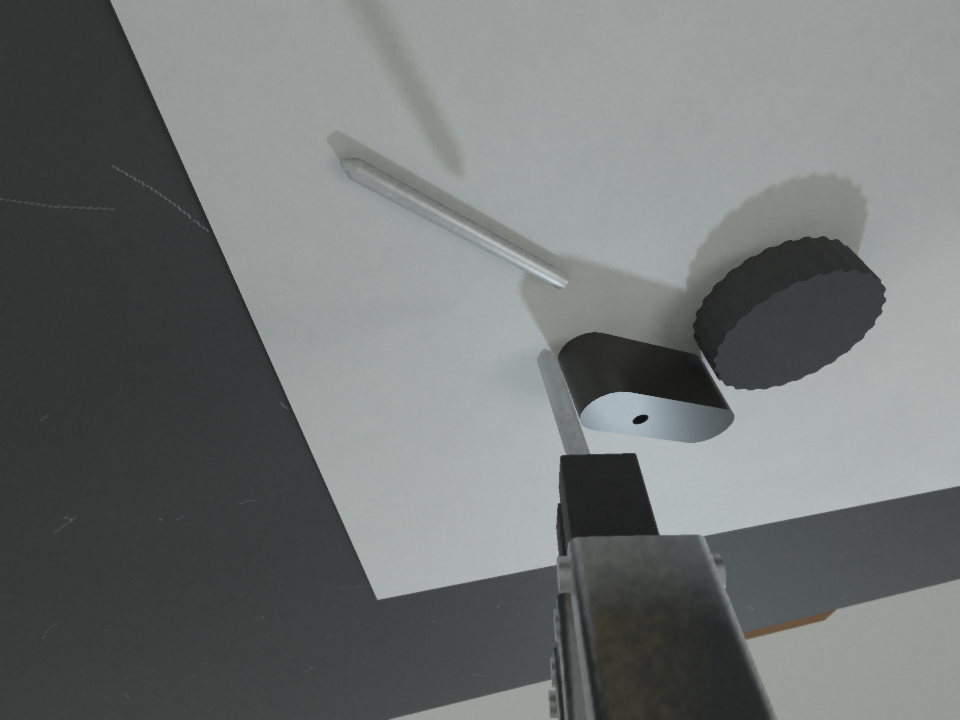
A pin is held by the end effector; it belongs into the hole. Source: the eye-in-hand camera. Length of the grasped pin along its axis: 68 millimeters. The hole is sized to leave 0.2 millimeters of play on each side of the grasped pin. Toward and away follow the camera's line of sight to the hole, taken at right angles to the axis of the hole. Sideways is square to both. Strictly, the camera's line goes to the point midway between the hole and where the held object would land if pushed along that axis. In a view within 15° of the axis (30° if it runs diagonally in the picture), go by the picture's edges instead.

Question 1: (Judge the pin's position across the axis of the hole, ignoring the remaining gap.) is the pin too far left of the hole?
yes
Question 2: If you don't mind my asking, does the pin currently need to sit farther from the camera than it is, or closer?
farther
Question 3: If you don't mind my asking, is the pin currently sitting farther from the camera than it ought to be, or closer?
closer
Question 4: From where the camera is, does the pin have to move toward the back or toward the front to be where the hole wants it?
back
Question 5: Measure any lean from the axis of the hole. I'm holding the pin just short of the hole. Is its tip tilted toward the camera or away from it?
Away from the camera.
